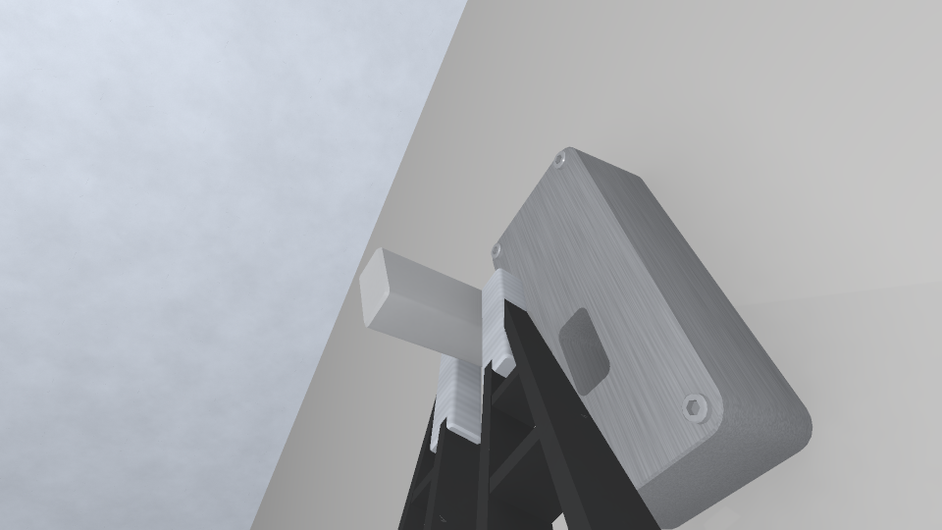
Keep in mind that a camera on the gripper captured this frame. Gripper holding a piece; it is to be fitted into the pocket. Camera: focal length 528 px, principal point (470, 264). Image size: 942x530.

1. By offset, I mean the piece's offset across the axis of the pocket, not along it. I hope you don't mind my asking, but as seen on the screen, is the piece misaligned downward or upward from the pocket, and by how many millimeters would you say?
Downward, 2 mm
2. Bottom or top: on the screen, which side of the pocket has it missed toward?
bottom
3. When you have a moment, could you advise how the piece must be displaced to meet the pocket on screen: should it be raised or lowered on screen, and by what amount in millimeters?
Raised, 2 mm
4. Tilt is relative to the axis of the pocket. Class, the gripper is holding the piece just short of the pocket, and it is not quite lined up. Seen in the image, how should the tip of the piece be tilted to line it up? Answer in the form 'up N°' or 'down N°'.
up 7°
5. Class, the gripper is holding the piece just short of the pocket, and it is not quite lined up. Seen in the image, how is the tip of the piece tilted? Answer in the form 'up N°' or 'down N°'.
down 7°
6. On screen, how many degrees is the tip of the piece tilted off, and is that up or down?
7°, down
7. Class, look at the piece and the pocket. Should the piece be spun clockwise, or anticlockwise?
clockwise
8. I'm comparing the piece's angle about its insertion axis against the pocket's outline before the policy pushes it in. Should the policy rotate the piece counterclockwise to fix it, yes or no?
No.
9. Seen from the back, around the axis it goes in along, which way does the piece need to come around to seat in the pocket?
Clockwise
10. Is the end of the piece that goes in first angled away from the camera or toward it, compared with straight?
away
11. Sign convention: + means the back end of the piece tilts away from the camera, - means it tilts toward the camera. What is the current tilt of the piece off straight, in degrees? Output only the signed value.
-3
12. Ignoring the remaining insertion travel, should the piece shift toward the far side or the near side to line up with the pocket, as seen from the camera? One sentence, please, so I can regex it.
It should shift toward the near side.
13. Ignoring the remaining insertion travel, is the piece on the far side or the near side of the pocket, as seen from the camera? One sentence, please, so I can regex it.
It is on the far side.
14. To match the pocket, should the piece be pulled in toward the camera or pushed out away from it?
Pulled in
